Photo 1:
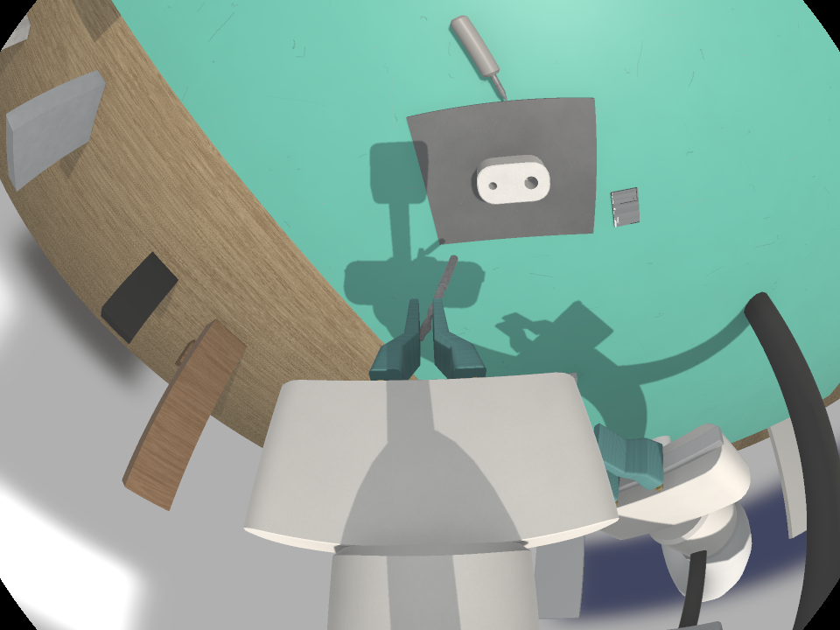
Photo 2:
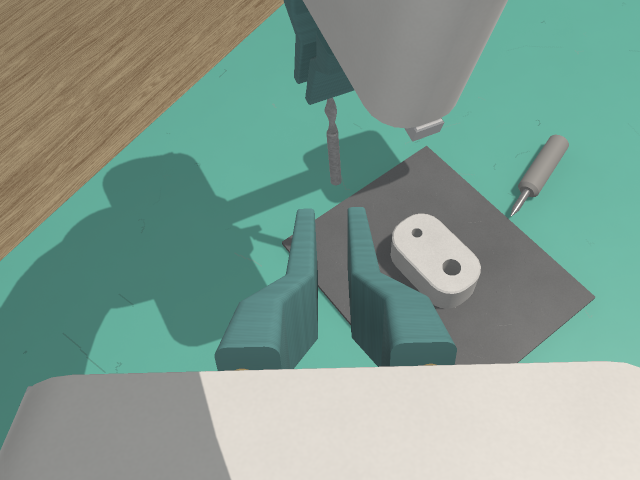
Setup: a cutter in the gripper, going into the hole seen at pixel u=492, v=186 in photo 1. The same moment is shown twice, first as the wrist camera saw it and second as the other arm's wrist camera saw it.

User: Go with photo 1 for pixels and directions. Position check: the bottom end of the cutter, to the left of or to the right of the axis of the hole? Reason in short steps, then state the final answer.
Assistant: Leading end at [454, 258], hole at [492, 186]
Gap along the axis ≈ 40.3 mm
Pushed straight in, it lands at [458, 227]
Its miss has a component of 33.3 px left
Scale that way ≈ 1.4 px/mm
Offset = 33.3 / 1.4 = 23.8 mm
Final answer: left
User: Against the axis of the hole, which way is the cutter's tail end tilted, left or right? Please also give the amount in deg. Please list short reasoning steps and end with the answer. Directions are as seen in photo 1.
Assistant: Leading end at [454, 258]
50 mm back along its center line: [433, 308]
If it were straight, that would be at [446, 313]
The difference has a component of 12.9 px left
At about 1.91 px/mm, that's 12.9 / 1.91 = 6.8 mm
Its tail end leans asin(6.8 / 50) = 8° that way, so its leading end points right
Final answer: left, 8°
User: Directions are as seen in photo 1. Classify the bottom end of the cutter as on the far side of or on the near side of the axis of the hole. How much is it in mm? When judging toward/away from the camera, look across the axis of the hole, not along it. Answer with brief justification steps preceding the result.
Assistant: Photo 1: leading end at [454, 258], hole at [492, 186]
Photo 2: leading end at [336, 182], hole at [417, 232]
Let g be the gap along the axis, d the offset away from photo 1's camera, and s the offset to the right in photo 1
s ≈ -23.8 mm
In photo 1 it looks 43.5 mm out along the axis: 0.37 g + 0.92 d + 0.14 s = 43.5
In photo 2 it looks 18.3 mm out along the axis: 0.52 g - 0.54 d - 0.67 s = 18.3
Solving: g = 40.5 mm, d = 34.6 mm
Final answer: far side, 34.6 mm
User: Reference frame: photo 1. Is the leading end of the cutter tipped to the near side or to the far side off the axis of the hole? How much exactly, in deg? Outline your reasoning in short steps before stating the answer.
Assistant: Leading end at [454, 258]
50 mm back along its center line: [433, 308]
If it were straight, that would be at [446, 313]
The difference has a component of 3.2 px to the near side
At about 1.36 px/mm, that's 3.2 / 1.36 = 2.4 mm
Its tail end leans asin(2.4 / 50) = 3° that way, so its leading end points to the far side
Final answer: far side, 3°
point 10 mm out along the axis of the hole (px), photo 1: [493, 191]
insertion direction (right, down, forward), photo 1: [0.16, -0.71, 0.68]
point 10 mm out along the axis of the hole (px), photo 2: [418, 222]
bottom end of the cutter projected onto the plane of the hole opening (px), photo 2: [338, 225]
